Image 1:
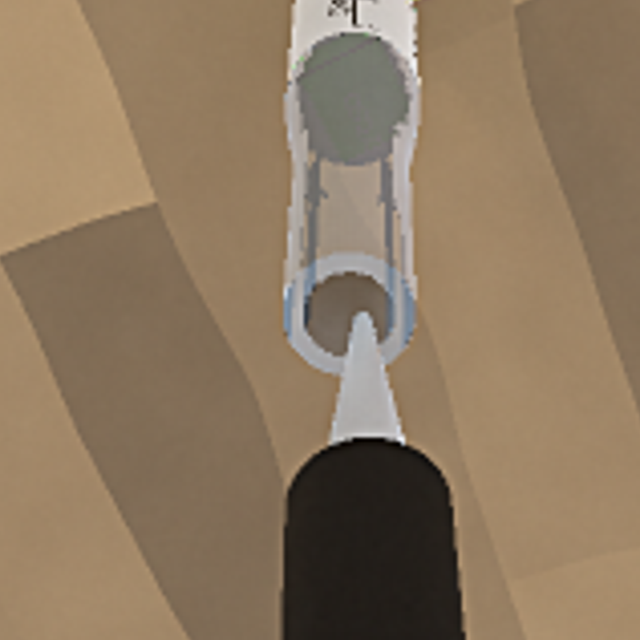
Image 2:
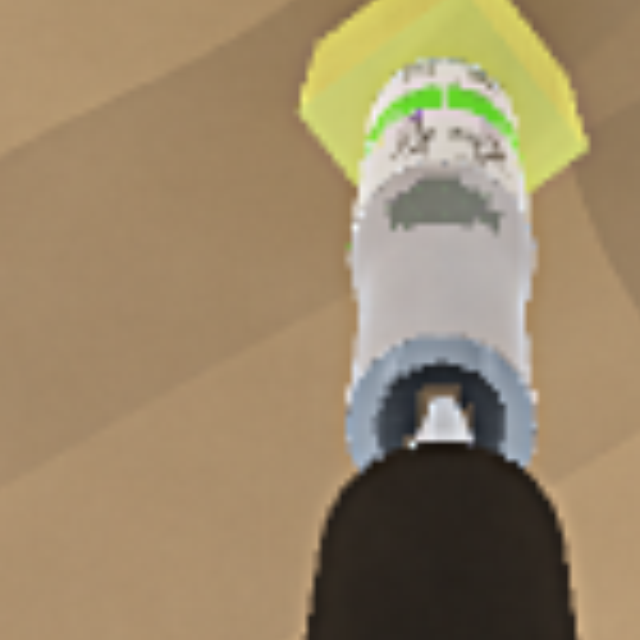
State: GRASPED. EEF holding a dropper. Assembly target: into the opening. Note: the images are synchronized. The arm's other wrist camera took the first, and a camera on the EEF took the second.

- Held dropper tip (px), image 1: (362, 320)
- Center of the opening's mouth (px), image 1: (349, 315)
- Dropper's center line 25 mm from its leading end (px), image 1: (366, 432)
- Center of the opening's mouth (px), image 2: (441, 426)
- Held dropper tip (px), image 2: (444, 407)
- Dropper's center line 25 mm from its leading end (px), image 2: (443, 496)
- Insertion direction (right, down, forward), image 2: [-0.01, -0.19, 0.98]
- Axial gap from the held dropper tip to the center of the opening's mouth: 0.2 mm
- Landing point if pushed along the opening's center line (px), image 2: (444, 407)
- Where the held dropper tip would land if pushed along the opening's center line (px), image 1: (362, 319)

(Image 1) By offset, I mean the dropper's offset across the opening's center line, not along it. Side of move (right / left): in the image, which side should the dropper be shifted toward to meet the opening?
Left
